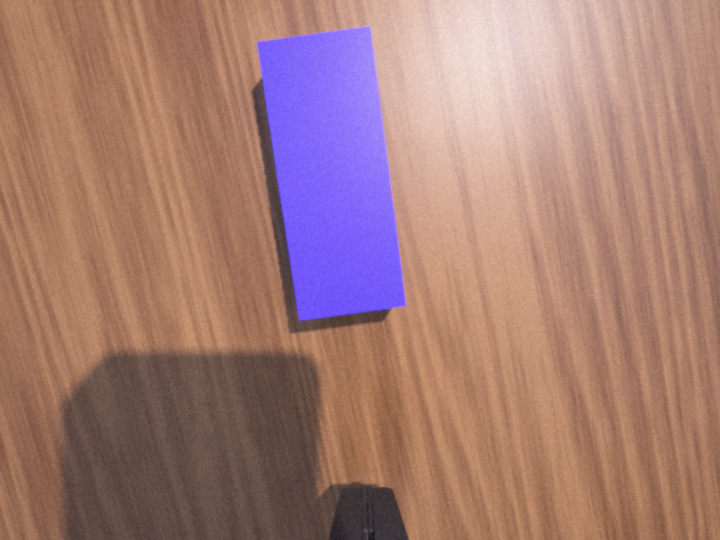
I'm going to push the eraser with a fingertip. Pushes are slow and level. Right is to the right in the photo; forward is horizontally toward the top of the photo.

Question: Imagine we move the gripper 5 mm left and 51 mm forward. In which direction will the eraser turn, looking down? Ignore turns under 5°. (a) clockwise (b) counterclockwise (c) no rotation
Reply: c
